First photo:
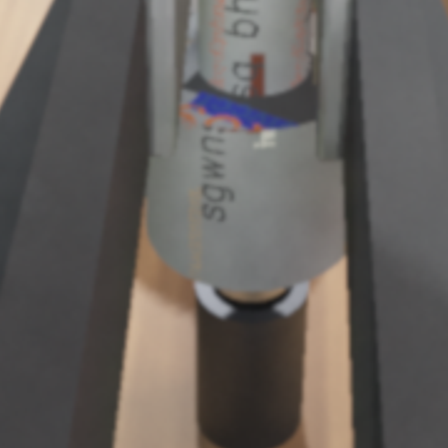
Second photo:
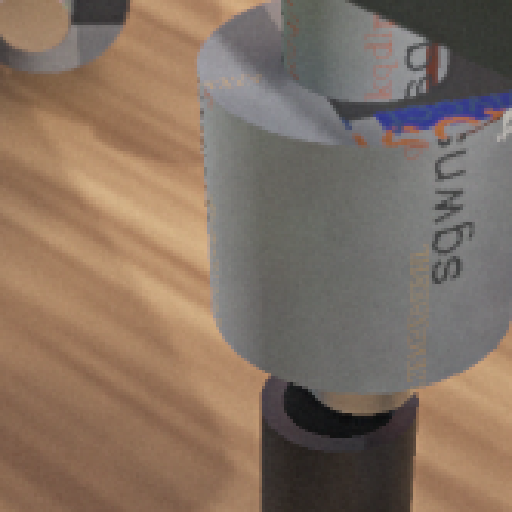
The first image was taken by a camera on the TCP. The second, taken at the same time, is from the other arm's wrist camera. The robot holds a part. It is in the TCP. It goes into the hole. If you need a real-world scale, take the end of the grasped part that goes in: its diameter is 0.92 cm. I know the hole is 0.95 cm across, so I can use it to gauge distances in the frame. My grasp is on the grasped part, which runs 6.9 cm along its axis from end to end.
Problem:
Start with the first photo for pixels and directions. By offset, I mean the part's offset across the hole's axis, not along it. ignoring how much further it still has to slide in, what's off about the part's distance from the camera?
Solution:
it's too close
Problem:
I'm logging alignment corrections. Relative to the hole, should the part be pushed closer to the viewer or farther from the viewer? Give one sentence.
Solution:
It should be pushed farther from the viewer.
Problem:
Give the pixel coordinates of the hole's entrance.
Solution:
[252, 282]
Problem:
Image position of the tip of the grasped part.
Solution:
[252, 274]
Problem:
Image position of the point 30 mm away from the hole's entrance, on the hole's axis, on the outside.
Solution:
[258, 70]
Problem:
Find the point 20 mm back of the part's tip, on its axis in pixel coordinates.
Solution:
[253, 131]
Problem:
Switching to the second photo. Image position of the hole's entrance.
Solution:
[340, 399]
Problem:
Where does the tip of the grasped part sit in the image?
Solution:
[363, 380]
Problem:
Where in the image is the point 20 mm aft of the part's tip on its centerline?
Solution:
[364, 167]
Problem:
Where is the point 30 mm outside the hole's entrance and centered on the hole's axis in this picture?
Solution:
[350, 78]
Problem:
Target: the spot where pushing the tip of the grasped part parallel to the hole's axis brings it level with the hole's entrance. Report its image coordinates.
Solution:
[361, 413]
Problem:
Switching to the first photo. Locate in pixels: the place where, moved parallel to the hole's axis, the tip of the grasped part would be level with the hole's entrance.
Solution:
[251, 297]
